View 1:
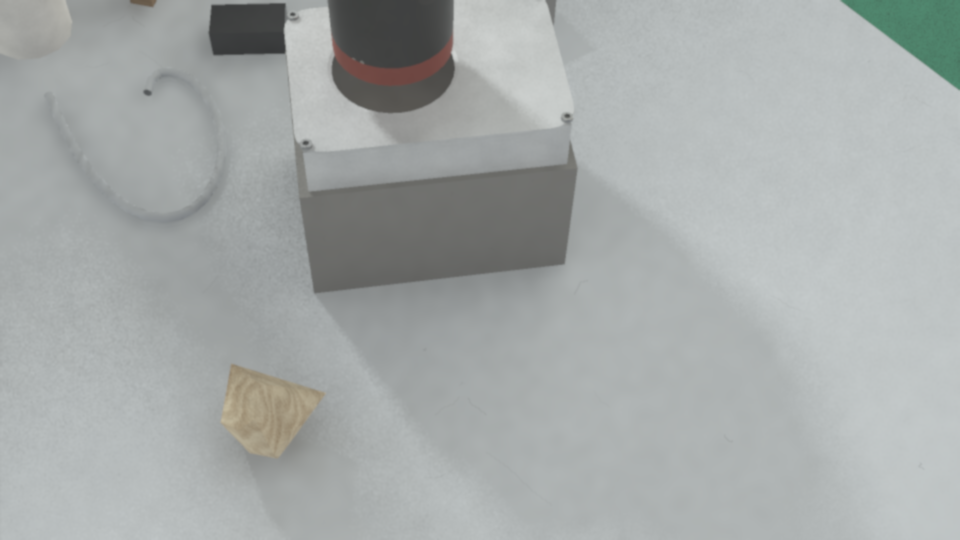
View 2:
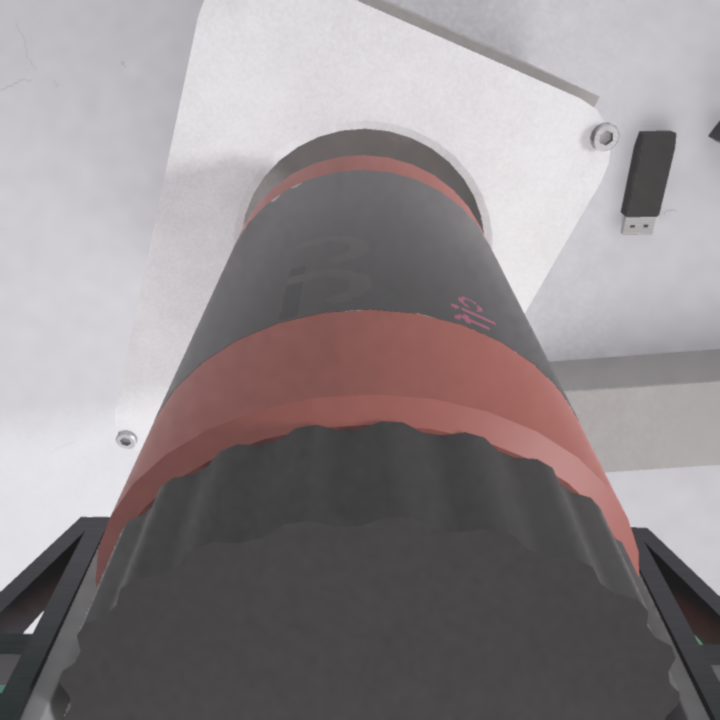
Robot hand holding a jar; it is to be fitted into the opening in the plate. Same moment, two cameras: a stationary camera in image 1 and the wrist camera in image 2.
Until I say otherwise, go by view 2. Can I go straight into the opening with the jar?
Yes. It's lined up and straight, so push it straight in.
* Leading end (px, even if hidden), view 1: (393,43)
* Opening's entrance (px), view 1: (393,65)
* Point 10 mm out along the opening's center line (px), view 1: (392,52)
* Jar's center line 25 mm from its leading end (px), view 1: (391,8)
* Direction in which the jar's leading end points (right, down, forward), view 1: [-0.02, 0.57, 0.82]
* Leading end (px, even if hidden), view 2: (361,283)
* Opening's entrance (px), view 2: (363,257)
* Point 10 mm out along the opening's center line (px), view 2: (363,271)
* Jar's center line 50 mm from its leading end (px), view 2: (363,397)
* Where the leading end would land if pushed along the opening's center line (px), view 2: (361,258)
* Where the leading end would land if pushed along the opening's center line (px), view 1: (394,66)
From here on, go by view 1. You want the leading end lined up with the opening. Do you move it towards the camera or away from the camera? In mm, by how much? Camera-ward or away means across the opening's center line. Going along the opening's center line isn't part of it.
Away, 0.4 mm
